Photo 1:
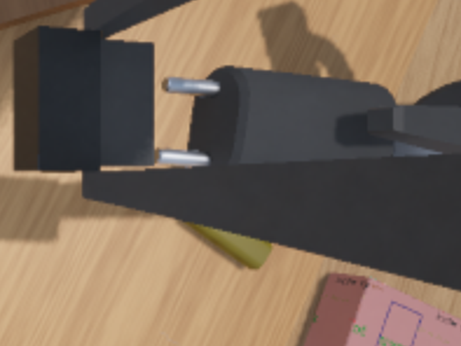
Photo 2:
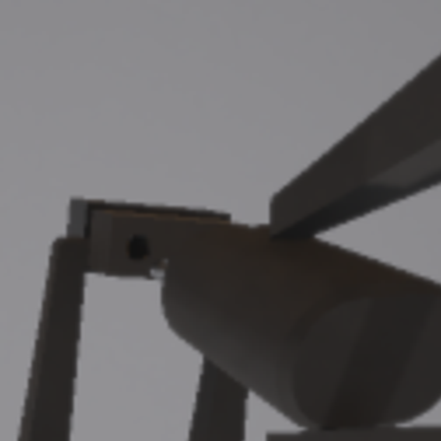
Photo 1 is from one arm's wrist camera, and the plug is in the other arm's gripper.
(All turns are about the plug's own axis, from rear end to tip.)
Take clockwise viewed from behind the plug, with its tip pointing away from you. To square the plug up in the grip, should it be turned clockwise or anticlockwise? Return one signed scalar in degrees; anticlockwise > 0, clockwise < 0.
-8

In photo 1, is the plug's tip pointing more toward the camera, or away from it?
toward

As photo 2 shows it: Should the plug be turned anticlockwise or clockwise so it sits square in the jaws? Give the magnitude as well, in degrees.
clockwise, 8°

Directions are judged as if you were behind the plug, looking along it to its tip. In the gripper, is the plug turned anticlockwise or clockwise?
anticlockwise

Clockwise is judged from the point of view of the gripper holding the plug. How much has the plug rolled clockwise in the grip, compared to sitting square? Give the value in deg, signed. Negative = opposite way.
-8
